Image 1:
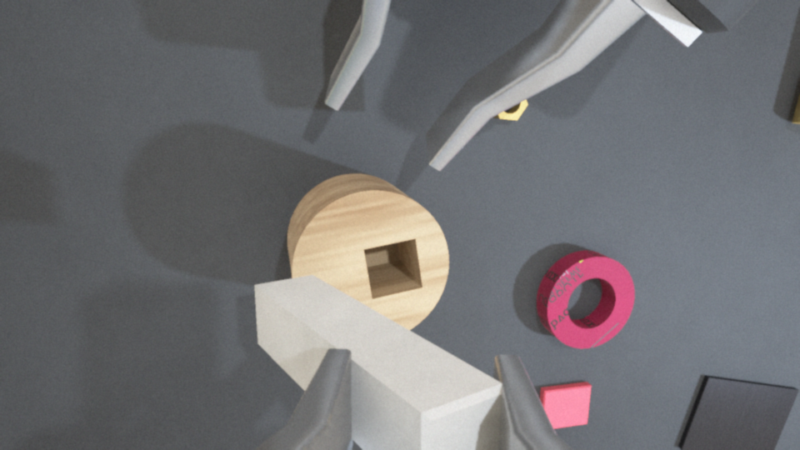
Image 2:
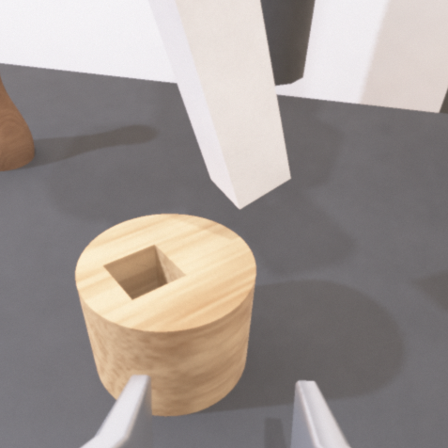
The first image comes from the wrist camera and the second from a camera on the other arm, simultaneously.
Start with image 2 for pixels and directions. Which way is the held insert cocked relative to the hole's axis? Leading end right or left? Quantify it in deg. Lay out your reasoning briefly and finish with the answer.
Leading end at (250,181)
30 mm back along its center line: (226,91)
If it were straight, that would be at (259,77)
The difference has a component of 34.4 px left
At about 3.97 px/mm, that's 34.4 / 3.97 = 8.7 mm
Its rear end leans asin(8.7 / 30) = 17° that way, so its leading end points right
Final answer: 17° right
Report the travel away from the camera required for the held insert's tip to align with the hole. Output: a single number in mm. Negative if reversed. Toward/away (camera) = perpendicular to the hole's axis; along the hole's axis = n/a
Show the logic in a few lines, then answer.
Image 2: leading end at (250,181), hole at (144,270)
Image 1: leading end at (284,307), hole at (393,269)
Let g be the gap along the axis, d the offset away from image 2's camera, and s the offset to the right in image 2
s ≈ 31.4 mm
In image 2 it looks 23.2 mm out along the axis: 0.76 g + 0.64 d - 0.1 s = 23.2
In image 1 it looks -32.2 mm across the axis (right is positive): -0.87 d - 0.49 s = -32.2
Solving: g = 18.4 mm, d = 19.3 mm
Final answer: -19.3
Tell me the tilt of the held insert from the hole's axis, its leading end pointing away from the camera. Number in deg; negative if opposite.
11
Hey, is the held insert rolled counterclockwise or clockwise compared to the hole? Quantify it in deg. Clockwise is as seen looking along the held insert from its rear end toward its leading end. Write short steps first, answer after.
Across its leading end, its midline runs from (229,194) to (271,169)
Matched to the hole, that would run from (231,196) to (269,167)
So it's rolled about 9° clockwise
Final answer: 9° clockwise
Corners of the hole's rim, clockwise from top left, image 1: (363,249), (415,238), (422,287), (372,299)
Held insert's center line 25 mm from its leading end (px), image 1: (321,335)
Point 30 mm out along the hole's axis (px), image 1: (417,300)
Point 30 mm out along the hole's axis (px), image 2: (134,178)
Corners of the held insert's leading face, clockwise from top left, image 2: (217,182), (258,157), (285,181), (241,208)
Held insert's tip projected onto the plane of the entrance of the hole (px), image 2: (246,231)
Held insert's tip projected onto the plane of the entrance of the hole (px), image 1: (282,286)
